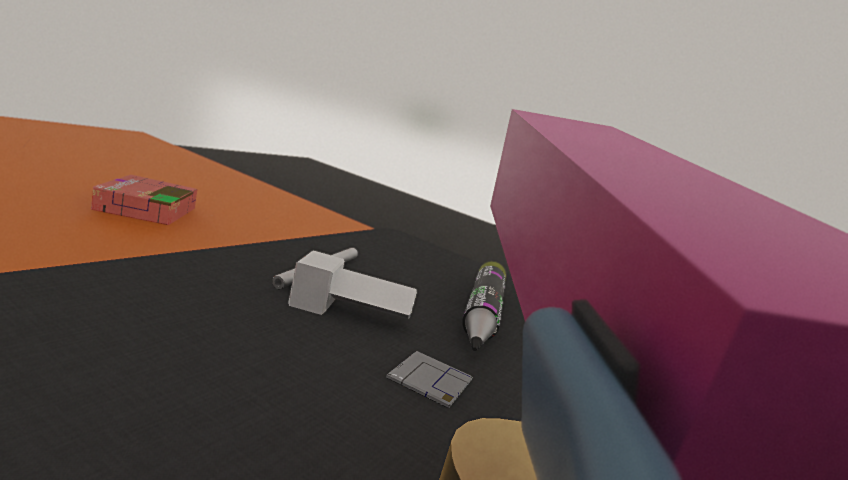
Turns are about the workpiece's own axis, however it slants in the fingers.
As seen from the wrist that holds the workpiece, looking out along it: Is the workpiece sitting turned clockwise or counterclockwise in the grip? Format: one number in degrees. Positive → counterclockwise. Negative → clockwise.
-12
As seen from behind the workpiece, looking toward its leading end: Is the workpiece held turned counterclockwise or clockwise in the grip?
Clockwise
